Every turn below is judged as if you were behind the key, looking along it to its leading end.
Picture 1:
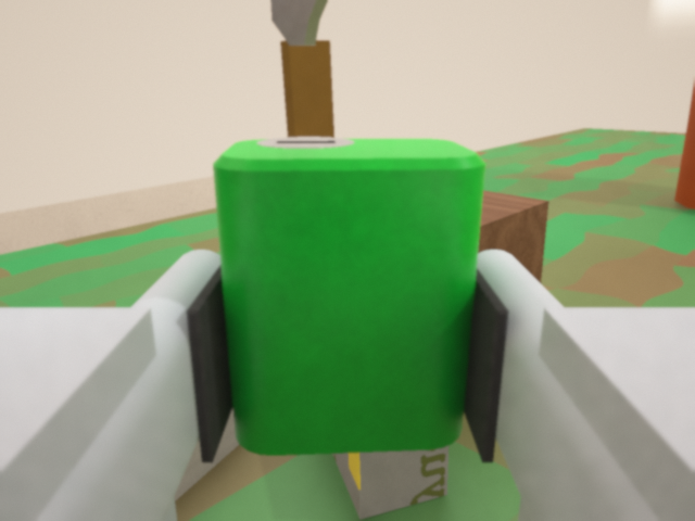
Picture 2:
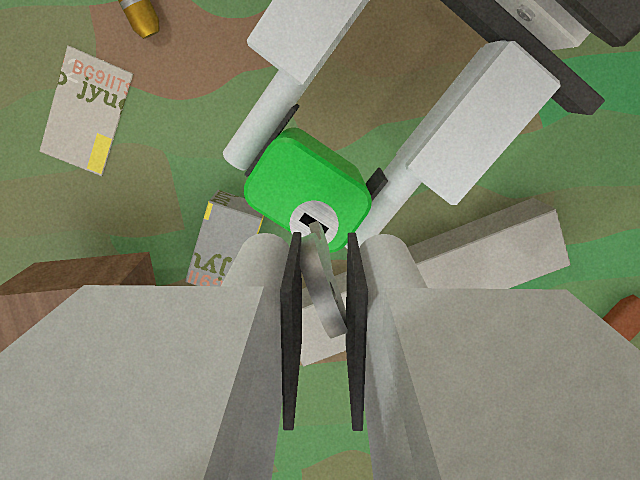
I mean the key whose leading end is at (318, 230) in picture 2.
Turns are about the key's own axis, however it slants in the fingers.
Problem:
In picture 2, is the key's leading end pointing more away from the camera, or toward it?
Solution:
away
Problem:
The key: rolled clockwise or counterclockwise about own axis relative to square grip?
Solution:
counterclockwise
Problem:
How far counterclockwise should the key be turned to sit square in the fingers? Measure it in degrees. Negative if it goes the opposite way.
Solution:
-21.1
